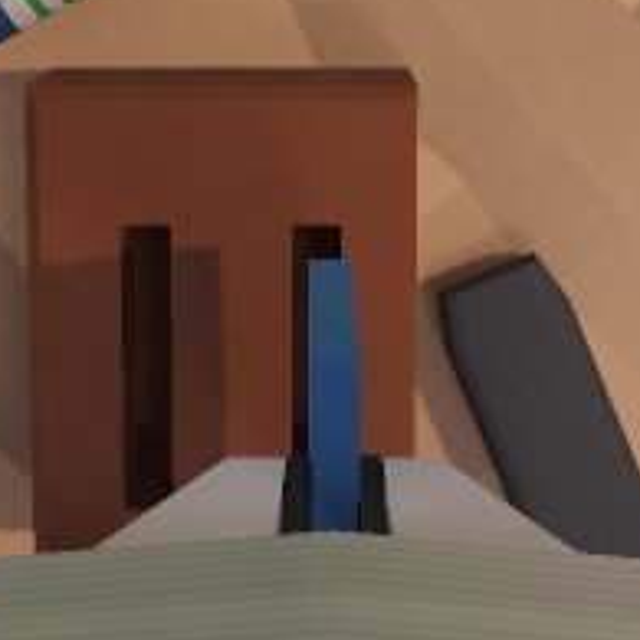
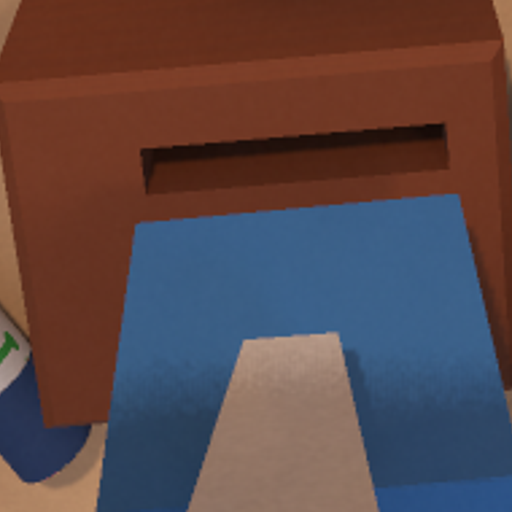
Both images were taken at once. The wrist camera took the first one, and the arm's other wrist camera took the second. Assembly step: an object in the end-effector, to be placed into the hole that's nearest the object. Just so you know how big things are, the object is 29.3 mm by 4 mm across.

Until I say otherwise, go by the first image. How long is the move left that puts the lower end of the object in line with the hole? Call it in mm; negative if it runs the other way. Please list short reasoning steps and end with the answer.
Leading end at [328, 408], hole at [316, 369]
Gap along the axis ≈ 15.3 mm
Pushed straight in, it lands at [328, 373]
Its miss has a component of 12.1 px right
Scale that way ≈ 9.61 px/mm
Offset = 12.1 / 9.61 = 1.3 mm
Answer: 1.3

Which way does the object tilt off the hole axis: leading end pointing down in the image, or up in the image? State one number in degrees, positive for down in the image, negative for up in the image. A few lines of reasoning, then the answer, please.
Leading end at [328, 408]
30 mm back along its center line: [333, 500]
If it were straight, that would be at [329, 495]
The difference has a component of 5.8 px down in the image
At about 11.74 px/mm, that's 5.8 / 11.74 = 0.5 mm
Its tail end leans asin(0.5 / 30) = 1° that way, so its leading end points up in the image
Answer: -1
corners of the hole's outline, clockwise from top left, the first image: [291, 224], [341, 224], [340, 511], [291, 511]
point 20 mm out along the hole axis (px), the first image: [315, 416]
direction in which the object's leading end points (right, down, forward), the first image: [0.01, -0.17, 0.98]
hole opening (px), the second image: [295, 159]
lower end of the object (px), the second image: [298, 226]
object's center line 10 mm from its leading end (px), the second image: [301, 285]
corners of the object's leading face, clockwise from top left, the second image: [135, 222], [458, 192], [460, 230], [141, 260]
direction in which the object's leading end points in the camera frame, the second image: [-0.02, -0.30, 0.95]
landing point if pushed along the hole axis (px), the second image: [297, 147]
